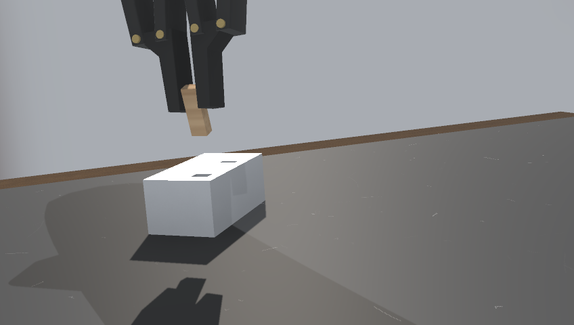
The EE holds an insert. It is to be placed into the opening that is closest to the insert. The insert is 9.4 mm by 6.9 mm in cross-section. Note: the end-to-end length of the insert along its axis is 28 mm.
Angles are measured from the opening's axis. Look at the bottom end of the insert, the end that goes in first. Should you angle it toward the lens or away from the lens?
toward
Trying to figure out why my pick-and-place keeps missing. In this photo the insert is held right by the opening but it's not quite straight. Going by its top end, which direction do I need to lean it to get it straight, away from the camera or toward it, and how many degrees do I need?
Away from the camera, 14.5°
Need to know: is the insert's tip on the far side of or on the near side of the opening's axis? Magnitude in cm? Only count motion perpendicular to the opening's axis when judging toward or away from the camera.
Hard to tell from this view: somewhere between 0.90 cm to the near side and 0.30 cm to the far side. A closer look or another angle would help.
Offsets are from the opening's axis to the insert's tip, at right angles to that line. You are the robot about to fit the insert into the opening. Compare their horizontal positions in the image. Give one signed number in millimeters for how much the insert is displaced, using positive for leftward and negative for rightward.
-2.4 mm
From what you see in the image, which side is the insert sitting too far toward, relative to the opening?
The right
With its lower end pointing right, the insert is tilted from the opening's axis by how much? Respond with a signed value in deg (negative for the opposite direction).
7.6
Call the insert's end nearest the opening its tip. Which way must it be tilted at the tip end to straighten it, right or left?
left
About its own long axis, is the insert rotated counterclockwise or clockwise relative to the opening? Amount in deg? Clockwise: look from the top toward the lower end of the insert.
Can't tell exactly from this view: probably between 18.0° clockwise and 10.0° counterclockwise. A closer look or another angle would help.
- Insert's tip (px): (202, 133)
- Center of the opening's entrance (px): (201, 175)
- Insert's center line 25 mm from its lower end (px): (192, 91)
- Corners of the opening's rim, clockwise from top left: (190, 176), (196, 173), (212, 174), (206, 177)
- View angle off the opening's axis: 78.4°
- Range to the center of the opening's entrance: 36.6 cm
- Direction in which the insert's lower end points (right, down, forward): [0.15, 0.88, 0.44]
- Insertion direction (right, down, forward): [0.06, 0.98, 0.19]
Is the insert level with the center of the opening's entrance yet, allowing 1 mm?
No
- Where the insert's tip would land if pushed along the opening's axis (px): (205, 175)
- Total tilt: 16.3°
